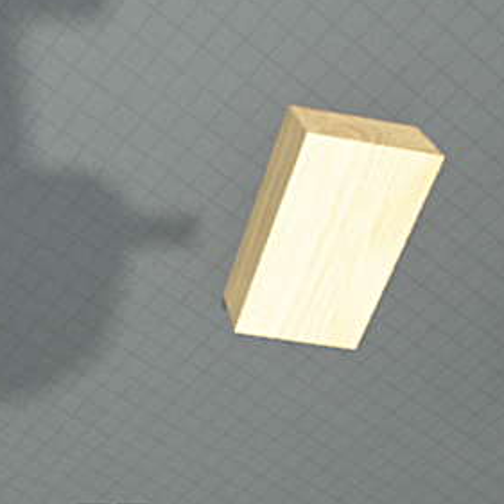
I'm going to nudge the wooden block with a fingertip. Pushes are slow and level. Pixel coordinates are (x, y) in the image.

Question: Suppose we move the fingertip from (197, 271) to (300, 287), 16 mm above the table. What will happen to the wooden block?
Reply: It slides, and turns counterclockwise by about 30° (seen from above).
